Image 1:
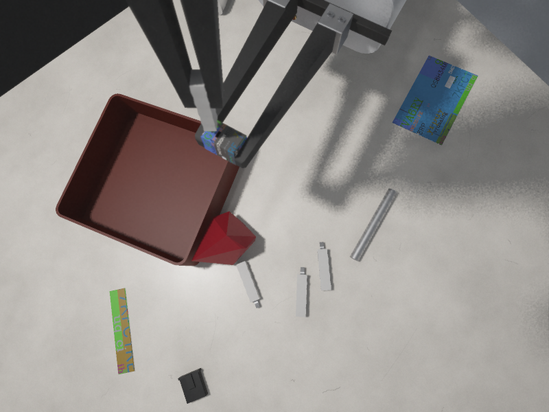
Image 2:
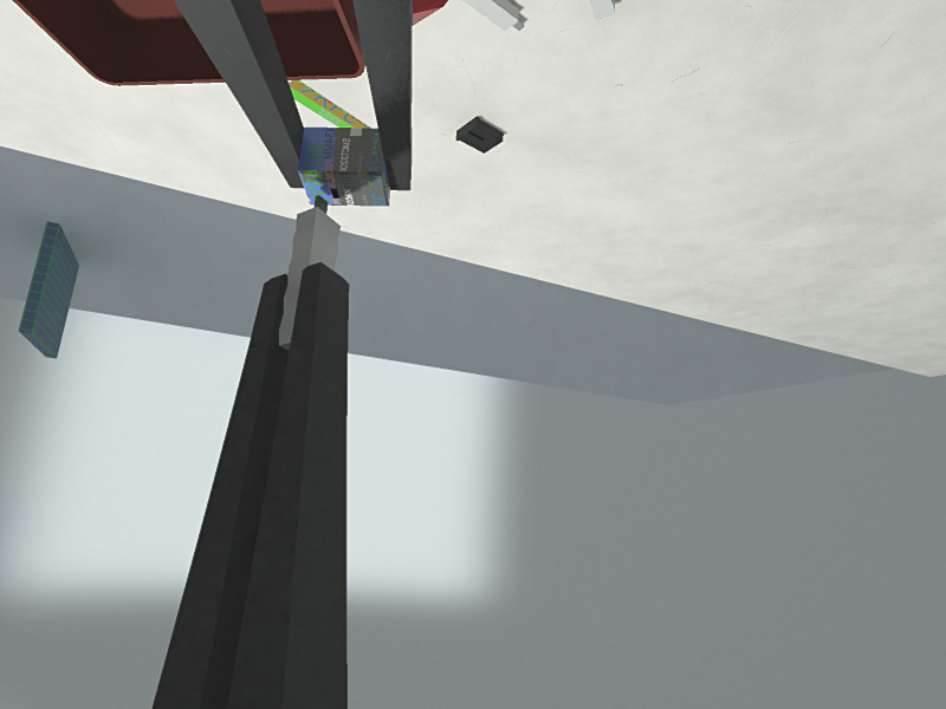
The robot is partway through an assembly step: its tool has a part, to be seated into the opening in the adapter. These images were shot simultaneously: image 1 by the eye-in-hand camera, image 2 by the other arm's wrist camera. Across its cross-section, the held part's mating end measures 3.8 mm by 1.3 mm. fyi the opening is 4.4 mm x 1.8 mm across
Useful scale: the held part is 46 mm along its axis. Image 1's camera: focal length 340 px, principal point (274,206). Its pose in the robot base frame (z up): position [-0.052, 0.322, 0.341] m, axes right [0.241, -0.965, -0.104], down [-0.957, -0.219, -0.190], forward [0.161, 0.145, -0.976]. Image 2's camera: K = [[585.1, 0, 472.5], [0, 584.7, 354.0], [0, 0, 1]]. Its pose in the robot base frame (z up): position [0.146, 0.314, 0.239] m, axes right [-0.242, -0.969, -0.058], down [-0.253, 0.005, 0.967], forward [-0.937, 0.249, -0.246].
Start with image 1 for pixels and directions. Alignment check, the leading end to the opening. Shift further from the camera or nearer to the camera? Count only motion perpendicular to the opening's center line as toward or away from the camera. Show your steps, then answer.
Image 1: leading end at (212,130), opening at (218,134)
Image 2: leading end at (321,199), opening at (334,193)
Let g be the gap along the axis, d the offset away from image 1's camera, and s the offset to the right in image 1
s ≈ -2.4 mm
In image 1 it looks 3.1 mm out along the axis: 0.51 g + 0.86 d + 0.01 s = 3.1
In image 2 it looks 2.2 mm out along the axis: 0.79 g - 0.3 d - 0.54 s = 2.2
Solving: g = 2.1 mm, d = 2.4 mm
So: Nearer
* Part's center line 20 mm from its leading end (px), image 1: (207,110)
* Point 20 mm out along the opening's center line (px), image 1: (213,115)
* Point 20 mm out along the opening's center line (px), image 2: (327,253)
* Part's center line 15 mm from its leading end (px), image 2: (316,244)
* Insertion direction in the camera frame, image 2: [0.00, -0.92, 0.40]
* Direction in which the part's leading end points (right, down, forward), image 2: [0.00, -0.92, 0.40]
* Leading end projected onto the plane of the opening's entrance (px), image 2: (322,193)
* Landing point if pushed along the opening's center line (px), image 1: (213,131)
